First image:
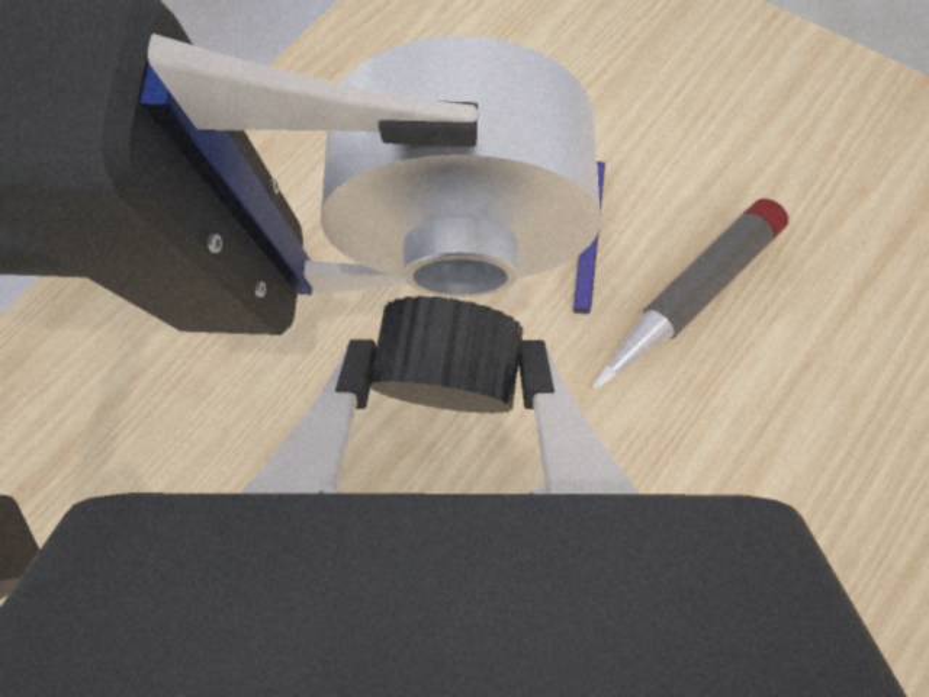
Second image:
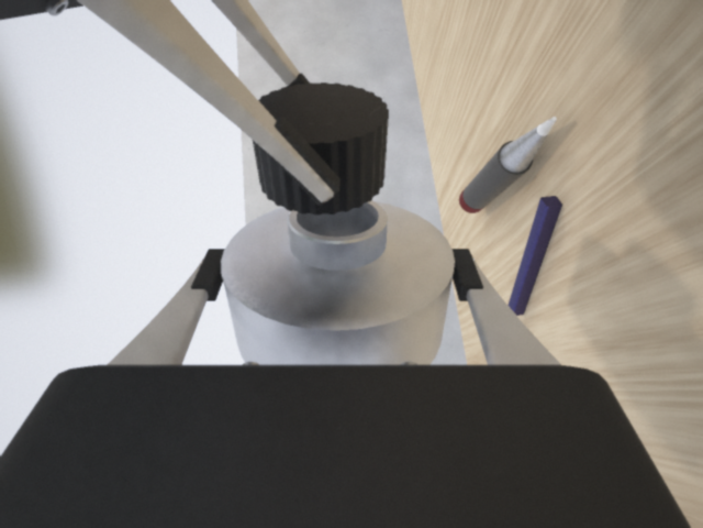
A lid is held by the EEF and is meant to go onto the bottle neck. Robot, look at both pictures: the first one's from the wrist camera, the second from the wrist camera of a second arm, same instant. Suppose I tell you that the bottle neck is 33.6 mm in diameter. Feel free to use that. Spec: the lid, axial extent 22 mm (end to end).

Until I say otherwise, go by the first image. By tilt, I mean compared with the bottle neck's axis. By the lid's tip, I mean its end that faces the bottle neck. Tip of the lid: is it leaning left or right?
Right.
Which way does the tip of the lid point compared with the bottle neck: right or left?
Right
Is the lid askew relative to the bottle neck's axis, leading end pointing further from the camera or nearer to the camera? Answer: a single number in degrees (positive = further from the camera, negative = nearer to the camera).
-0.3
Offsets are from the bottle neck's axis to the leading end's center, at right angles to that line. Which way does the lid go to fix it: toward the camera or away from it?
Away from the camera, 4.4 mm.
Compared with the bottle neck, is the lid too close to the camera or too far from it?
Too close
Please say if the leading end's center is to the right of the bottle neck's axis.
No
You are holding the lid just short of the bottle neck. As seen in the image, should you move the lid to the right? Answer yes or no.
Yes
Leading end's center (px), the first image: x=453, y=321
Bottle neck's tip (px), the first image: x=460, y=278
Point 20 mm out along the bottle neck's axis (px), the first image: x=460, y=345
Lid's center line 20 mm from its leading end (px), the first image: x=441, y=392
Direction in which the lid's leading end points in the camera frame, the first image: [0.15, -0.96, 0.25]
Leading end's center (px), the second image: x=322, y=177
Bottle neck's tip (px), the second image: x=337, y=215
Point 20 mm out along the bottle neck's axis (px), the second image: x=336, y=157
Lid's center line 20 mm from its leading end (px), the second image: x=319, y=115
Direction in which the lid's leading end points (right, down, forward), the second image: [0.00, 0.72, 0.69]
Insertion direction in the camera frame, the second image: [0.00, 0.82, 0.58]
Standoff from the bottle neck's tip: 14.4 mm
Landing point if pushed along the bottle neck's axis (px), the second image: x=324, y=217
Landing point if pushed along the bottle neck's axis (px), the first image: x=453, y=272
